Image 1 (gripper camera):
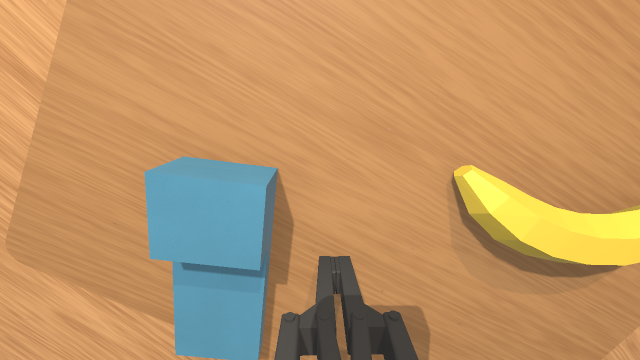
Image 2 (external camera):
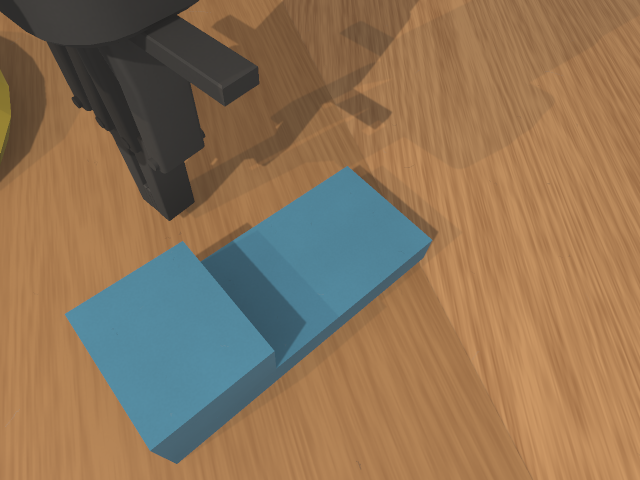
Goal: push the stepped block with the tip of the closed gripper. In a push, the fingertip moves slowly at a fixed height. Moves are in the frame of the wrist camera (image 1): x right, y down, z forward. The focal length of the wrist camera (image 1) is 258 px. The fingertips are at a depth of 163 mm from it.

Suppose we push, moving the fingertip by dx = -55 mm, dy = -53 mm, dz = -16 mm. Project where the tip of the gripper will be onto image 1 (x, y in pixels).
(239, 183)

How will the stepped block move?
It slides, and turns counterclockwise by about 25° (seen from above).
